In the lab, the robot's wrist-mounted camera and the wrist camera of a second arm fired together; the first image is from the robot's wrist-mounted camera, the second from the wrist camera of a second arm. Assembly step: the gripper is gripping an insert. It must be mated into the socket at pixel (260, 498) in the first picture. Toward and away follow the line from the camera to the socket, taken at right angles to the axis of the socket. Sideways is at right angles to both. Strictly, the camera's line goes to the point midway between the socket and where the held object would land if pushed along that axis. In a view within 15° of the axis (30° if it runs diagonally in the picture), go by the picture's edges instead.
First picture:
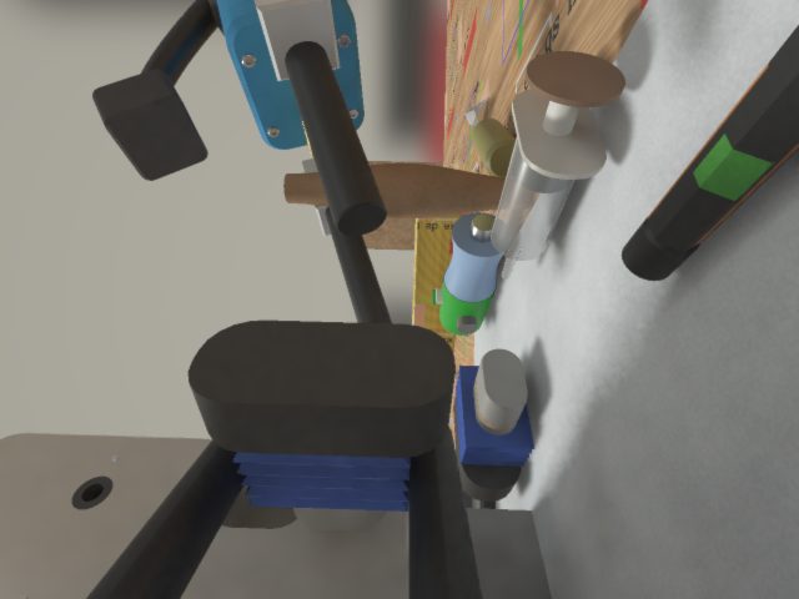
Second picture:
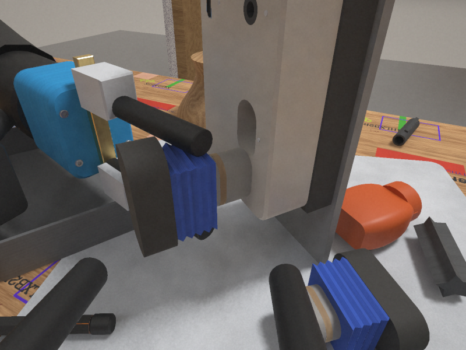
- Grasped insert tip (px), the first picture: (341, 502)
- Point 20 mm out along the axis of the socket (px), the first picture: (248, 458)
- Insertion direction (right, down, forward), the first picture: [-0.02, 0.82, 0.57]
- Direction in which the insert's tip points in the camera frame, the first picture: [-0.02, 0.82, 0.57]
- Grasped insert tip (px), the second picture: (243, 172)
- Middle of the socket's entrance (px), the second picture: (246, 129)
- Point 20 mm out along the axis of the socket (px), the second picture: (208, 138)
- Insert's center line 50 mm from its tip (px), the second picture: (150, 198)
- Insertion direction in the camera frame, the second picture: [0.89, -0.25, 0.39]
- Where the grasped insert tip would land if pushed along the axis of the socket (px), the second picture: (244, 172)
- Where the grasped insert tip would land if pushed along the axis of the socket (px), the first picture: (341, 503)

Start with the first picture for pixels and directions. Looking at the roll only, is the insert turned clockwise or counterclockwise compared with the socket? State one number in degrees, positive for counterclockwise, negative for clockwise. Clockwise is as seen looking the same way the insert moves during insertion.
0

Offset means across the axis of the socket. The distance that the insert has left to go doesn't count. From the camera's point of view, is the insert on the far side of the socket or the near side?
The near side
